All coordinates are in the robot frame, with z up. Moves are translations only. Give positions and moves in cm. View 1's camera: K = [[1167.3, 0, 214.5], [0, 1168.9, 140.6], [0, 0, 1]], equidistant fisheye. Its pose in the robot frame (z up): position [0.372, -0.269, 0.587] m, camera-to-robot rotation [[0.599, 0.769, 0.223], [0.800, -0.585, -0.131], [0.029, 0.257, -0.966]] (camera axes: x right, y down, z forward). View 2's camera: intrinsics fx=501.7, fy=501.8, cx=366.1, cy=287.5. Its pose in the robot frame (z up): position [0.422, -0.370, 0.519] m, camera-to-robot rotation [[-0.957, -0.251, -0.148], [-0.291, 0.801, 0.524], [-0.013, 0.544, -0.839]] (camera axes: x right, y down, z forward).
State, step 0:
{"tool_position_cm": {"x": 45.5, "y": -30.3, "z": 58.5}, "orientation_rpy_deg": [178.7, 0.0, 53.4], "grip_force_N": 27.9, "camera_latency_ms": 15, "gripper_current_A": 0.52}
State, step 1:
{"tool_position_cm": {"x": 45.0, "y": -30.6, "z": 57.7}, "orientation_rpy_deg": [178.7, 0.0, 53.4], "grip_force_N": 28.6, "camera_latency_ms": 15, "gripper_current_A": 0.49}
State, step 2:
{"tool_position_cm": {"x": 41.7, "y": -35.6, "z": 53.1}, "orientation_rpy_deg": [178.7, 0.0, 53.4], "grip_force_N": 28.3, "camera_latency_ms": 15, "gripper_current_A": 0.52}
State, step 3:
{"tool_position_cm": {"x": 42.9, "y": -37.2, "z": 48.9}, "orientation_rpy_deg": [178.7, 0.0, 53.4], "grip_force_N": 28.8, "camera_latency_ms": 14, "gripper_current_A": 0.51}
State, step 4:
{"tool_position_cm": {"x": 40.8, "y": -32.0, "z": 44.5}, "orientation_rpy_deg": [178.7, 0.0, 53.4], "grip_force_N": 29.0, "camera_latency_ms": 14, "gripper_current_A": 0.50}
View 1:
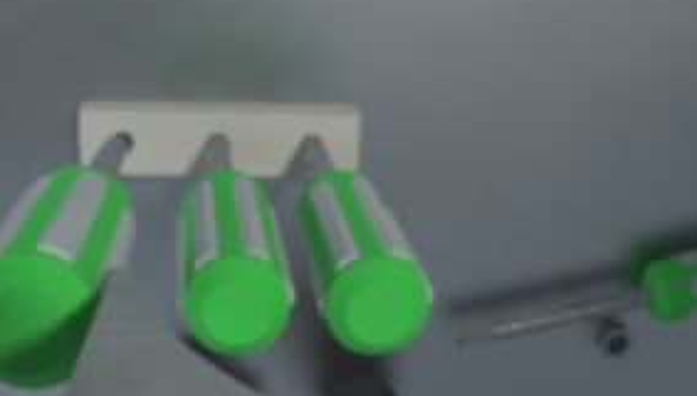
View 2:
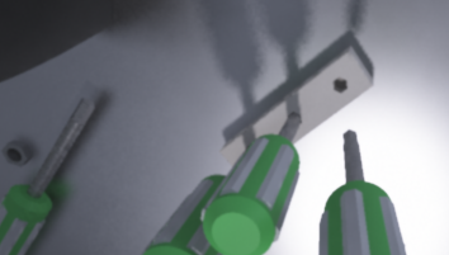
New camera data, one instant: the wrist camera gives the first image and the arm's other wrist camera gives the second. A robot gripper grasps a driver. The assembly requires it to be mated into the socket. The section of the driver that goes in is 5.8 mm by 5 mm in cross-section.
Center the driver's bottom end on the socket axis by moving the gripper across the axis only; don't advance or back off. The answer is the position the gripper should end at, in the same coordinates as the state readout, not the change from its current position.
{"x": 41.6, "y": -32.6, "z": 44.5}
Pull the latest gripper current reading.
0.50 A
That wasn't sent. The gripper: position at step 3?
{"x": 42.9, "y": -37.2, "z": 48.9}
